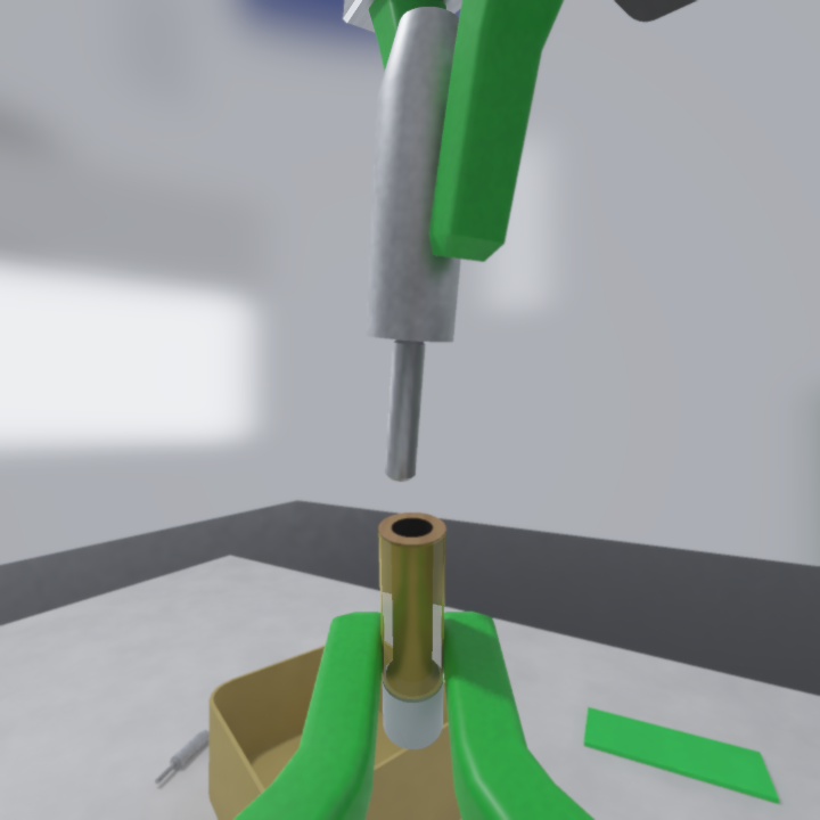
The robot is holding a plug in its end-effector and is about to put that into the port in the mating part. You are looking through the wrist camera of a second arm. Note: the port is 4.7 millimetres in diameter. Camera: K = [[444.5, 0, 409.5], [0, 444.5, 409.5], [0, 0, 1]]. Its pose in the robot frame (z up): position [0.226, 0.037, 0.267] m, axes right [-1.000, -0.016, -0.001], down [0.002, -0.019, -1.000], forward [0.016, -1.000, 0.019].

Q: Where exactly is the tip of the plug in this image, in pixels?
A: [400, 477]
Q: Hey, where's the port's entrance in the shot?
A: [412, 527]
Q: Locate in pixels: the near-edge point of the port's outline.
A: [412, 538]
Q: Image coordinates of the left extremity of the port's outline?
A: [390, 527]
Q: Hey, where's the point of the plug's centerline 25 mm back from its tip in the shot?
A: [413, 278]
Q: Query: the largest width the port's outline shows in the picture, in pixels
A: 42
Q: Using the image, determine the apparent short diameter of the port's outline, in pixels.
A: 20
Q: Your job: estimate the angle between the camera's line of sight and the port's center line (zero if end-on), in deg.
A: 62
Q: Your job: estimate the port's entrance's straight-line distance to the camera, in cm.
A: 5.1 cm
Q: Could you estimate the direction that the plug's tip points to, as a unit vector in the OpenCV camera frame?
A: [-0.07, 0.98, 0.21]
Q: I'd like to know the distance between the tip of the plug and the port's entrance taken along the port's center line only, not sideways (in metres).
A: 0.0020
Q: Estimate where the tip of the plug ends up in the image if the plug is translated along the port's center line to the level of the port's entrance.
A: [400, 492]
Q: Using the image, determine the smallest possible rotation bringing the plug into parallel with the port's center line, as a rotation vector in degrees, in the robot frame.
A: [-1, 4, -1]
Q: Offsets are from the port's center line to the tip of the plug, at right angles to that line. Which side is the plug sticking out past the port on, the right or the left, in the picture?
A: left
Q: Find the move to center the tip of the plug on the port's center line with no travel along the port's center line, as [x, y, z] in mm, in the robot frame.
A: [-1.7, 9.4, -2.3]
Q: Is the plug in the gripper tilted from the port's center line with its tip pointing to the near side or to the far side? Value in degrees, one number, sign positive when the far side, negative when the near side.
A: -1
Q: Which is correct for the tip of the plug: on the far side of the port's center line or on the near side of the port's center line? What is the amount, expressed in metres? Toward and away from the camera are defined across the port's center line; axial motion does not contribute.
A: 0.0097 m to the far side
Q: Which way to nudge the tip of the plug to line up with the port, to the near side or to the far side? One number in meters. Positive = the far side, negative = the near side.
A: -0.0097
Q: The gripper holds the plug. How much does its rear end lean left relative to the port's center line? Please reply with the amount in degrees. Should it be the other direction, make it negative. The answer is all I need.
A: -4
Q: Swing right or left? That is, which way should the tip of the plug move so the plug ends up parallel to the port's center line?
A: Right
